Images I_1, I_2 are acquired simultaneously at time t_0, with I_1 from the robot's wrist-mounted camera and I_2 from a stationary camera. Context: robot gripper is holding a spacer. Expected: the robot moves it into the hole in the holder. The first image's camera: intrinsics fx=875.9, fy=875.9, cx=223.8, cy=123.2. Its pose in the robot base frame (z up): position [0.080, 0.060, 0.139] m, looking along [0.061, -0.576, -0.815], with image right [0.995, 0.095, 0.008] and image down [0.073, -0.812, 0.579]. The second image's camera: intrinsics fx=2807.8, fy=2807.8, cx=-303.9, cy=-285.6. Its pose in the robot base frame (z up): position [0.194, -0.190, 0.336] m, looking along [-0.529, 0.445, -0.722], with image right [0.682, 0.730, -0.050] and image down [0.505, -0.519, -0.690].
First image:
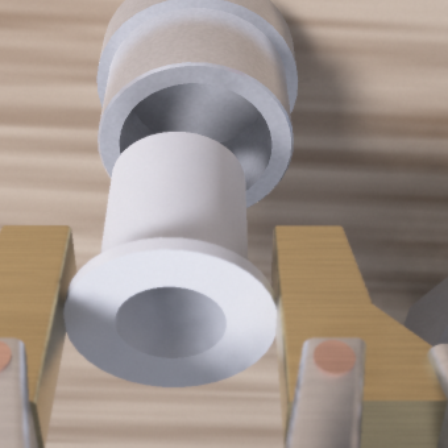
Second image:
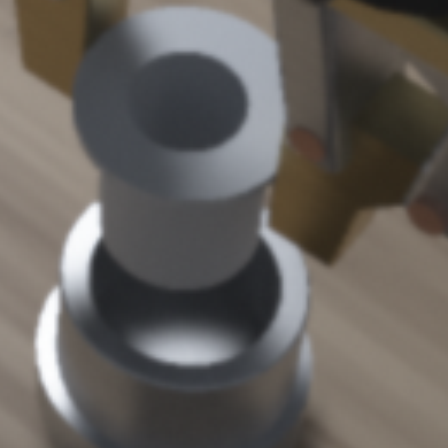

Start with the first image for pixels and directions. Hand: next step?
Tilt the spacer's tail end 3 degrees toward the viewer, pivoting on its leading end. Shift the spacer 2 mm to the right. Then slide it straight in.
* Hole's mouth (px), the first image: [195, 147]
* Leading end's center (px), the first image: [178, 183]
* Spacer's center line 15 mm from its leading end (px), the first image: [174, 257]
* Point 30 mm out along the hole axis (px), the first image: [191, 283]
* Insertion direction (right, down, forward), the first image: [-0.01, -0.58, 0.82]
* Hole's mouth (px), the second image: [184, 278]
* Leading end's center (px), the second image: [179, 218]
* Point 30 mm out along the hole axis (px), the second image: [203, 141]
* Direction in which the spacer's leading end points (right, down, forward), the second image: [0.09, 0.66, 0.75]
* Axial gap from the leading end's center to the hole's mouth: 10 mm
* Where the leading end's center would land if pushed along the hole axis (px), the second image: [173, 263]
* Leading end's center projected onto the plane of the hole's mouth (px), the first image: [180, 142]

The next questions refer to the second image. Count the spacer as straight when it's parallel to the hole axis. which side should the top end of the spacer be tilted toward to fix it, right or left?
right

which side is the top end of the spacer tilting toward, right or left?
left
